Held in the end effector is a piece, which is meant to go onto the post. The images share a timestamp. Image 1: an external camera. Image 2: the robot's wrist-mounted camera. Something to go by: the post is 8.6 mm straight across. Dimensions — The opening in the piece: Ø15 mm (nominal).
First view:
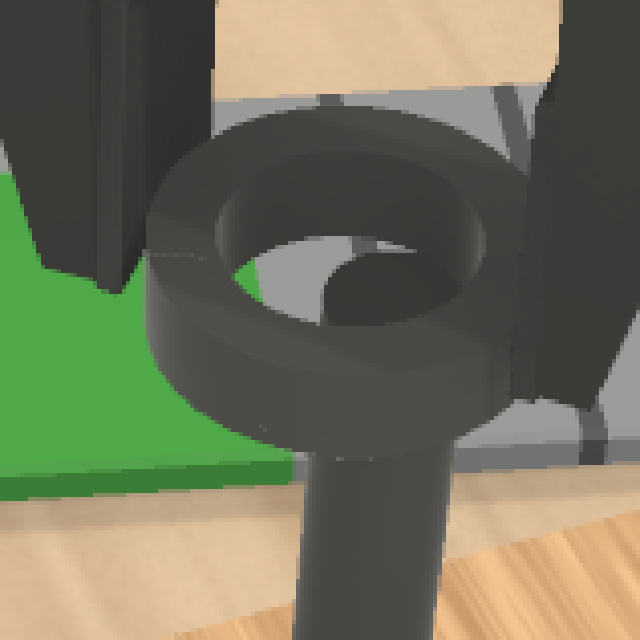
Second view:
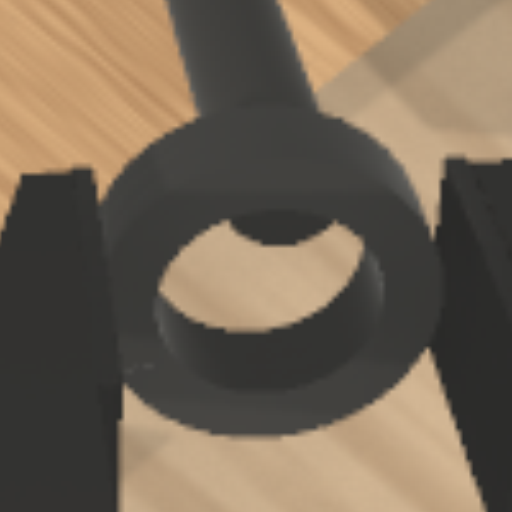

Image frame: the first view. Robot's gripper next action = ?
Move the piece 3 mm to the right and 3 mm away from the viewer. Then slide it straight on.
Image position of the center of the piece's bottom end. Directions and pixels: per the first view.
(345, 323)
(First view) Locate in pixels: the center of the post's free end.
(397, 301)
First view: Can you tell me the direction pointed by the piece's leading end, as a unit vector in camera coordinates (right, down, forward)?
[-0.01, 0.68, 0.73]
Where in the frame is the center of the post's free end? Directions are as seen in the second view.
(285, 195)
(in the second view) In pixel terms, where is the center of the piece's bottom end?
(255, 244)
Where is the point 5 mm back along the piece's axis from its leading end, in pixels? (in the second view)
(266, 290)
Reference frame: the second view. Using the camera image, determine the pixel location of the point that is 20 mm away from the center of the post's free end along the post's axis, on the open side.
(352, 400)
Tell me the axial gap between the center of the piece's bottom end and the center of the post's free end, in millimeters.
1
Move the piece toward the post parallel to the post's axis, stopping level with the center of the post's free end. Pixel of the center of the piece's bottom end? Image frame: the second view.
(253, 238)
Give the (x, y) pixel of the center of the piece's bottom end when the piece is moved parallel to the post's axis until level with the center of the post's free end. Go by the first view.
(344, 330)
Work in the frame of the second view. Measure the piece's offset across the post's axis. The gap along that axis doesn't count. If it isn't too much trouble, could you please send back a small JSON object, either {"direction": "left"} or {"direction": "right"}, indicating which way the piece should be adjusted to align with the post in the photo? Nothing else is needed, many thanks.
{"direction": "right"}
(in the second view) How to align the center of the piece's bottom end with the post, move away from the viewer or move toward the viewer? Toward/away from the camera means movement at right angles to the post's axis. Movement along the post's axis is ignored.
toward
